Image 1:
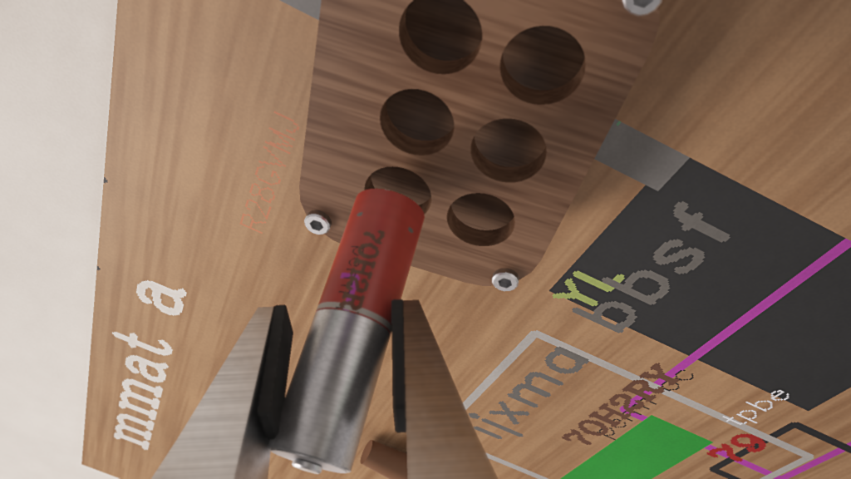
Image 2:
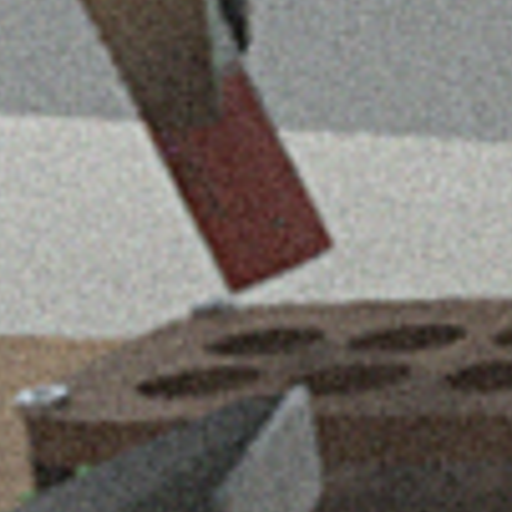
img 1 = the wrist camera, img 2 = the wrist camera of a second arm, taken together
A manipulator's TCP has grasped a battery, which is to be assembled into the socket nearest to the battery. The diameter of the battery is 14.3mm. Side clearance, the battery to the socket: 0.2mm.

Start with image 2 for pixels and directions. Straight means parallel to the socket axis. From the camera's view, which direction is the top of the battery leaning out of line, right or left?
Left

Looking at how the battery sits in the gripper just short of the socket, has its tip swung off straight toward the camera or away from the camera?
Its tip has swung 8.6° toward the camera.

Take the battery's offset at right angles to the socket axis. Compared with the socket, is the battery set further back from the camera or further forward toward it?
Further forward

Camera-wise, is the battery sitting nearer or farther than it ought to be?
nearer

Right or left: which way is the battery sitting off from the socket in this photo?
right
